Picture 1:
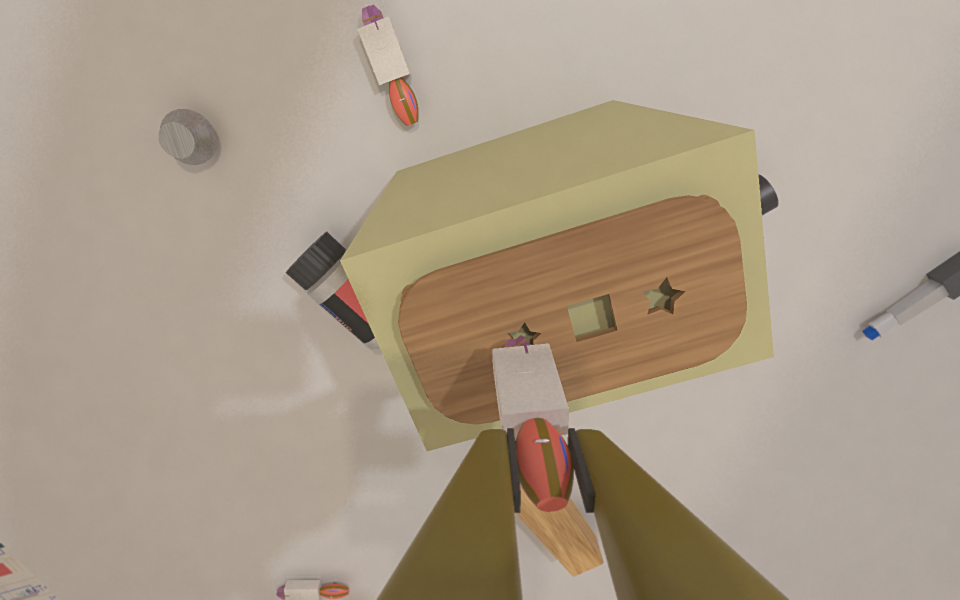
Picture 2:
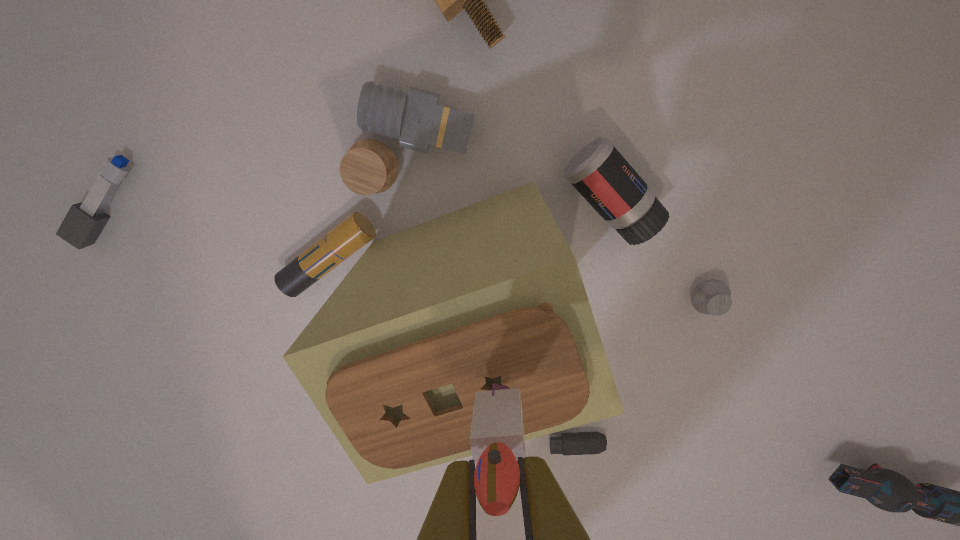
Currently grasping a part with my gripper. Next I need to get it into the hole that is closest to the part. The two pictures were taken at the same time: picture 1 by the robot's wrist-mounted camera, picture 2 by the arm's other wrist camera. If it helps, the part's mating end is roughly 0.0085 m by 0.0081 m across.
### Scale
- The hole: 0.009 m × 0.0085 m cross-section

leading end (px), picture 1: (517, 343)
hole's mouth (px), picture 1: (523, 338)
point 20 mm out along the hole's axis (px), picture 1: (533, 381)
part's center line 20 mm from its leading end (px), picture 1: (529, 397)
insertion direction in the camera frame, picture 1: [-0.03, -0.41, 0.91]
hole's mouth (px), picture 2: (493, 385)
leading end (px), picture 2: (498, 389)
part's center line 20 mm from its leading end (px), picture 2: (498, 428)
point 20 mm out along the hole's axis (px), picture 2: (494, 429)
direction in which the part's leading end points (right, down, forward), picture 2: [0.06, -0.27, 0.96]
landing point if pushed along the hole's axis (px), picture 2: (498, 384)
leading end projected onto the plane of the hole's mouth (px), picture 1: (516, 338)

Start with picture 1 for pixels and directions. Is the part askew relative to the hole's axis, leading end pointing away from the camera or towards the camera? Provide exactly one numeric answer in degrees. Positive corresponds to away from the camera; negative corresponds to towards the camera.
-7

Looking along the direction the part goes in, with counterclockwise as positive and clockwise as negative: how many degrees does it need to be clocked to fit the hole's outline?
13°

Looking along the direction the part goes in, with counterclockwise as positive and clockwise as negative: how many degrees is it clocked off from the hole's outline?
-13°

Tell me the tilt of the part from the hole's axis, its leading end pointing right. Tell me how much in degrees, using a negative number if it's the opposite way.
0

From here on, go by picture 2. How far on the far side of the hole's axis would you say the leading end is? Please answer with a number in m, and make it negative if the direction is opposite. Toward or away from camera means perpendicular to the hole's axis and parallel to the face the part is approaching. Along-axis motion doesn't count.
-0.0001
